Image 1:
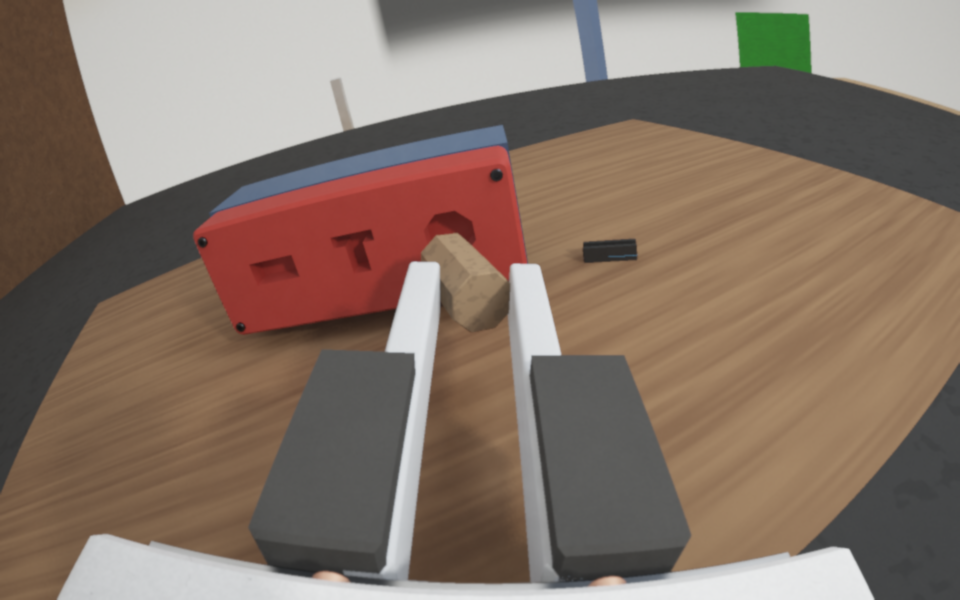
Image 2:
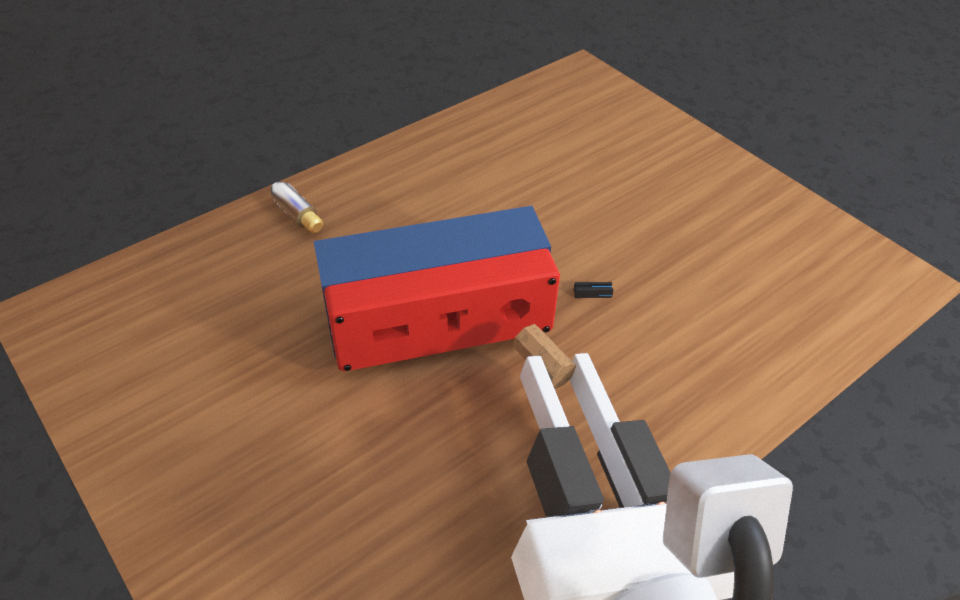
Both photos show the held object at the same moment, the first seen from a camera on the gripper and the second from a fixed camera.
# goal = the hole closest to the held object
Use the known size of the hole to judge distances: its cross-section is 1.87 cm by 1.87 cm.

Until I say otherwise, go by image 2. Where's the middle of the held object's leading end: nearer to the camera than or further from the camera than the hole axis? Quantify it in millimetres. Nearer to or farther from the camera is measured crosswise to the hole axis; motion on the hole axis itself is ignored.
0.2 mm nearer
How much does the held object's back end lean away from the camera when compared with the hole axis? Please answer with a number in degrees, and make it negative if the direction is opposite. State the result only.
+6.5
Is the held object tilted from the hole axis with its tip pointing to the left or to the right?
left
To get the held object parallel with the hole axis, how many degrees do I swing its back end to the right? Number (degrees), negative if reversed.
-19.7
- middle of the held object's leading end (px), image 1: (446, 259)
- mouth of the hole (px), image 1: (450, 235)
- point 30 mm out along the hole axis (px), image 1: (445, 271)
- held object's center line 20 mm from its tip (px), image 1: (466, 282)
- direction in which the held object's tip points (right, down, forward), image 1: [-0.35, -0.42, 0.84]
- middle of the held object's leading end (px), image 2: (525, 336)
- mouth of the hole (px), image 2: (515, 310)
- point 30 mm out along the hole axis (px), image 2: (529, 347)
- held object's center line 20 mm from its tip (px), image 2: (547, 359)
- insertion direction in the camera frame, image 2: [-0.26, -0.72, 0.65]
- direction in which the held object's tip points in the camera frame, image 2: [-0.58, -0.61, 0.54]
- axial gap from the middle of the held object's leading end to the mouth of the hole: 21.5 mm
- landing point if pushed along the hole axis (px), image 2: (515, 309)
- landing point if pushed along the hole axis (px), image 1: (449, 234)
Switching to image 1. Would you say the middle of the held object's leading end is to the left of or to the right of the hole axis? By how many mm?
0.0 mm
